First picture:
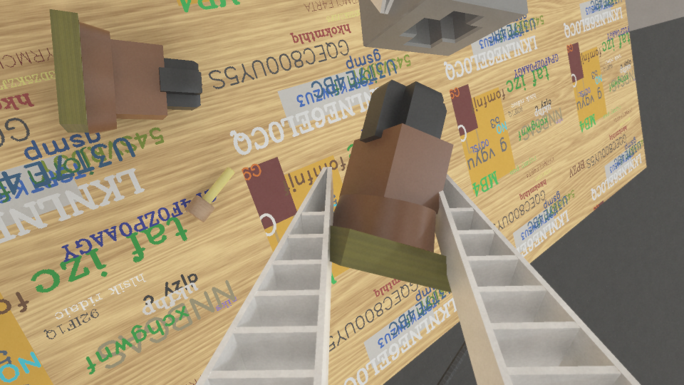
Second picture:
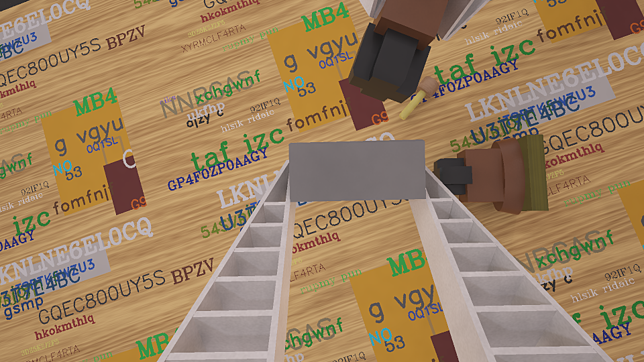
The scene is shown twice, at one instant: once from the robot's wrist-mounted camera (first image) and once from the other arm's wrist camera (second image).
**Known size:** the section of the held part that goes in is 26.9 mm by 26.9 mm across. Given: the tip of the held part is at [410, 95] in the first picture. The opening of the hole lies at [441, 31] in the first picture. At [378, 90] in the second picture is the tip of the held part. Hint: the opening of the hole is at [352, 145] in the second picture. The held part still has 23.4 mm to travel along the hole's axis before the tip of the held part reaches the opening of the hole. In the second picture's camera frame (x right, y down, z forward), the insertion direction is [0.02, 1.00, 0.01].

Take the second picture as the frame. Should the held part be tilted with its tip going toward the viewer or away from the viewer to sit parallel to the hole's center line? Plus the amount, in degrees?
away, 6°

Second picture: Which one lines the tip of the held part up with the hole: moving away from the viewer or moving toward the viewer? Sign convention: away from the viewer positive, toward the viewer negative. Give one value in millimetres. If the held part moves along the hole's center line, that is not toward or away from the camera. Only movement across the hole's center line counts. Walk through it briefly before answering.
The second picture: tip at [378, 90], hole at [352, 145]
The first picture: tip at [410, 95], hole at [441, 31]
Let g be the gap along the axis, d the offset away from the second picture's camera, and s the offset to the right in the second picture
s ≈ 11.1 mm
In the second picture it looks 22.7 mm out along the axis: 1.0 g - 0.08 d = 22.7
In the first picture it looks -13.8 mm across the axis (right is positive): -0.78 d - 0.63 s = -13.8
Solving: g = 23.4 mm, d = 8.7 mm
Final answer: -8.7

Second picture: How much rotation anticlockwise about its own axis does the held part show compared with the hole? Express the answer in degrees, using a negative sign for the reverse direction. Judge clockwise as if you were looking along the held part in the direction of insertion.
5

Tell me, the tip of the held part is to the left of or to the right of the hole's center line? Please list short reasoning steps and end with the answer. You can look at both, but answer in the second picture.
Tip at [378, 90], hole at [352, 145]
Gap along the axis ≈ 23.4 mm
Pushed straight in, it lands at [379, 146]
Its miss has a component of 27.5 px to the right
Scale that way ≈ 2.48 px/mm
Offset = 27.5 / 2.48 = 11.1 mm
Final answer: right

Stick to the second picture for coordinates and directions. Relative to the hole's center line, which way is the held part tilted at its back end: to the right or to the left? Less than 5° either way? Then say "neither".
right

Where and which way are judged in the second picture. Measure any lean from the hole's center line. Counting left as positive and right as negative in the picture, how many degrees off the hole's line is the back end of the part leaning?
-20°

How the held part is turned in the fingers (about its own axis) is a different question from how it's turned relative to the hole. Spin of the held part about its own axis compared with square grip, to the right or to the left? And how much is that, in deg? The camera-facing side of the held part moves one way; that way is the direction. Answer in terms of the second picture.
left, 25°
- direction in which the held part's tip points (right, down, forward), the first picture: [0.26, -0.96, 0.13]
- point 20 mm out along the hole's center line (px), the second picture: [351, 95]
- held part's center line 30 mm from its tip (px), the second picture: [402, 23]
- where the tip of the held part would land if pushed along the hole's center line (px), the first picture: [404, 36]
